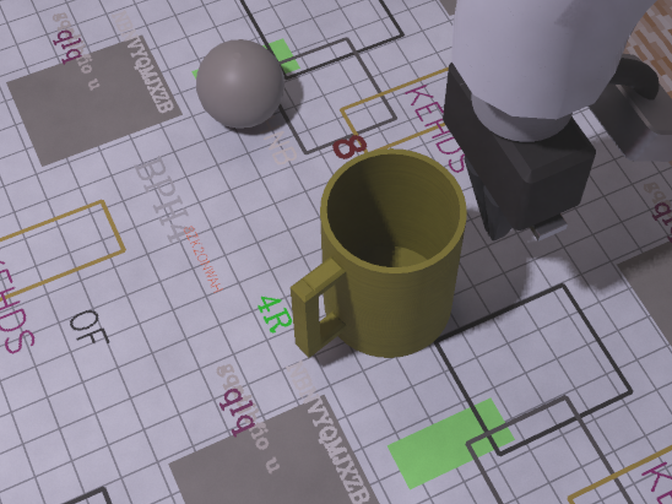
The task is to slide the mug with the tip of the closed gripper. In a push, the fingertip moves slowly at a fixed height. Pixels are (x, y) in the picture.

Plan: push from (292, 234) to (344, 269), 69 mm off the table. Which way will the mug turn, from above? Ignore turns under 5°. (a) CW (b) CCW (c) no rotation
b
